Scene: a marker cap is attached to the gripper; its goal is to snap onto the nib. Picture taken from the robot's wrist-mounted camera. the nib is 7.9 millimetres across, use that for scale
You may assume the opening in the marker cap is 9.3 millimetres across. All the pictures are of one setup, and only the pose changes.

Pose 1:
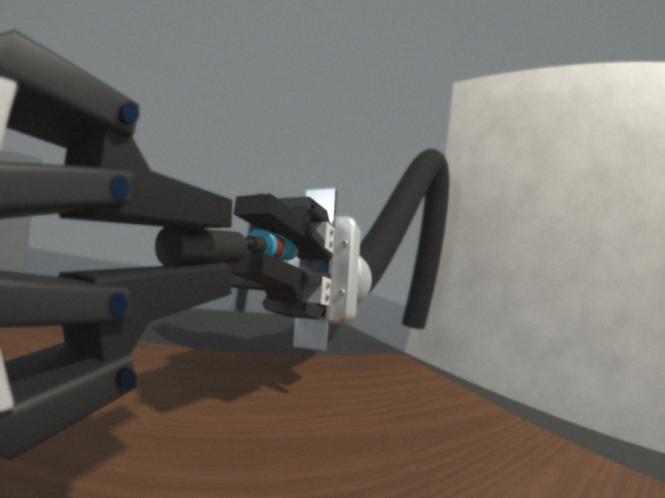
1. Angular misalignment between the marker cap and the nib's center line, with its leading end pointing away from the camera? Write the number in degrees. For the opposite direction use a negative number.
-10
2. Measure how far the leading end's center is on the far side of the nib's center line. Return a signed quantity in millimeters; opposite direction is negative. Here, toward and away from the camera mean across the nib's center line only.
+1
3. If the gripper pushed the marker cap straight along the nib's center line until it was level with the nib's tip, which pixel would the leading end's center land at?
[241, 247]

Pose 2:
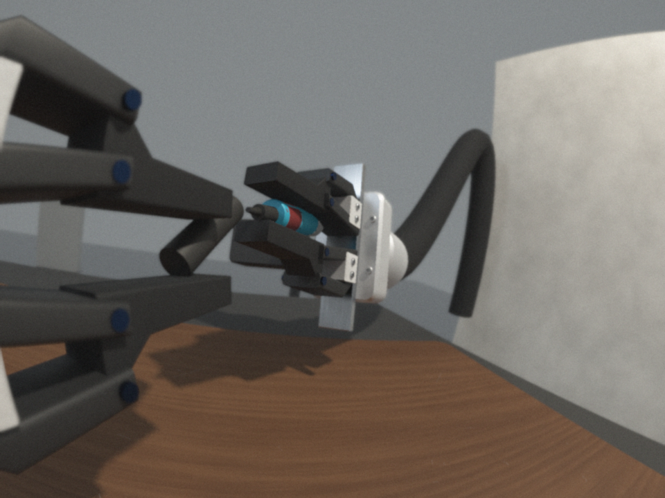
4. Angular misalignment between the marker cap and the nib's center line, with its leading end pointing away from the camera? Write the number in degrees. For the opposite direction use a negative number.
+9
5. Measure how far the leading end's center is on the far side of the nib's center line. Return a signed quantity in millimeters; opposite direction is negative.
+2
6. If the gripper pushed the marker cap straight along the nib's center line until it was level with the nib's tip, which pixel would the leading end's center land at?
[242, 210]

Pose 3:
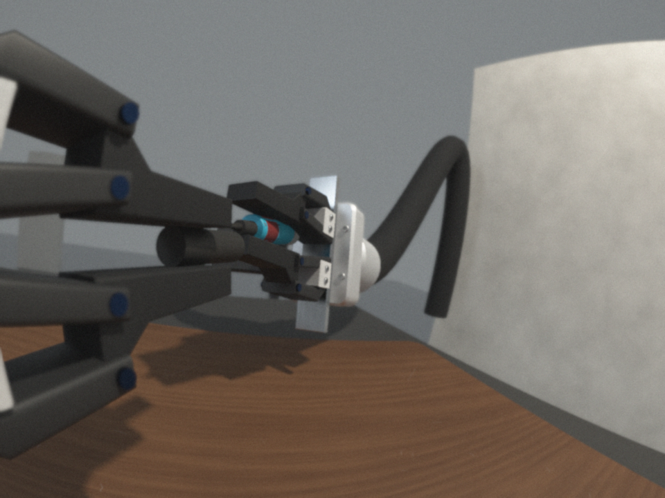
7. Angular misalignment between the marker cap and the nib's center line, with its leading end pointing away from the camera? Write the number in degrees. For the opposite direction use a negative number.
0
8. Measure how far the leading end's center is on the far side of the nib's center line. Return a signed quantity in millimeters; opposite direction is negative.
-11
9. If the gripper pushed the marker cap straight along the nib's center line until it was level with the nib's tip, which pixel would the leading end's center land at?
[249, 247]

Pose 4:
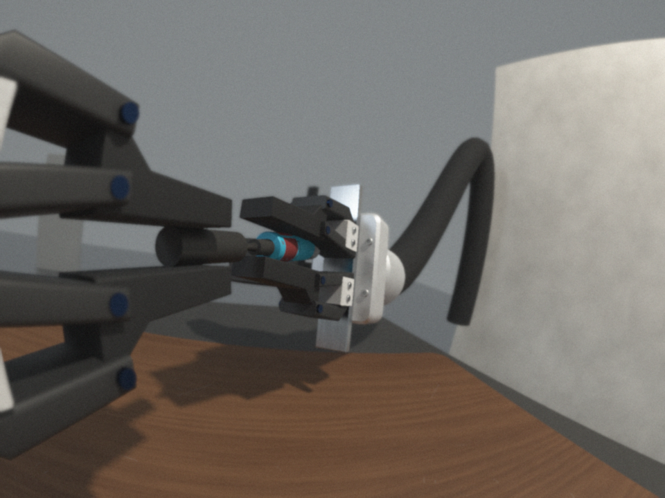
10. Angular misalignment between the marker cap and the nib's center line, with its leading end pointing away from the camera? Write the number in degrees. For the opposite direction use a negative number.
0
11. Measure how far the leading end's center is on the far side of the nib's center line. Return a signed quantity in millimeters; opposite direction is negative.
0
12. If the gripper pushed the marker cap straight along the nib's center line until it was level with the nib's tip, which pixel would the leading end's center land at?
[243, 247]

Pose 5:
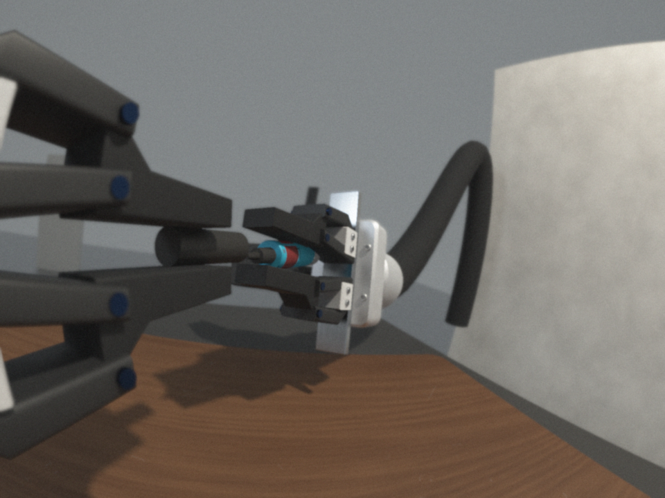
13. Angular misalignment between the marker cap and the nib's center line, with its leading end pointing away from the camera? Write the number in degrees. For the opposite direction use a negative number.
-2
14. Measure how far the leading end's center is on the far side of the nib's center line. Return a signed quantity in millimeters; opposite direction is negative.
-3
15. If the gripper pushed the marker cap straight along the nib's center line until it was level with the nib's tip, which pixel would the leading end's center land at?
[252, 247]

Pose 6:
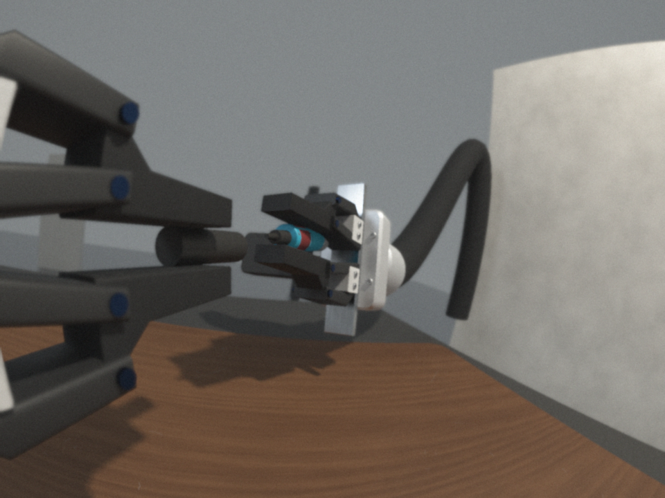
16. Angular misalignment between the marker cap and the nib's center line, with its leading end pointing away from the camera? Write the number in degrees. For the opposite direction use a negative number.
0
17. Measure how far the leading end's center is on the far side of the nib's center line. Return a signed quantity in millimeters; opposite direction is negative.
0
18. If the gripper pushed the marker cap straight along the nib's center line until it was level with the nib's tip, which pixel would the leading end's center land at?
[267, 247]

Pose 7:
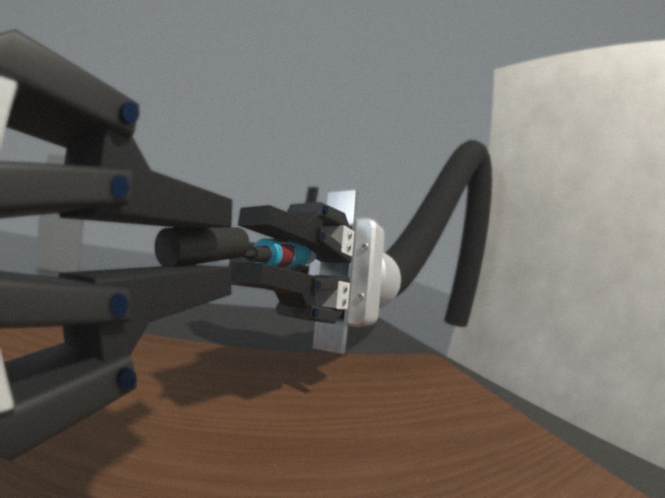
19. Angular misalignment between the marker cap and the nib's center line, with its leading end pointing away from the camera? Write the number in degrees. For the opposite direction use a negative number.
-3
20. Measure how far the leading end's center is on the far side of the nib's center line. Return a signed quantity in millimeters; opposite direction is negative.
-5
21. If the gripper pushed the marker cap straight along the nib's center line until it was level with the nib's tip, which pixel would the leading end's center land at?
[251, 243]
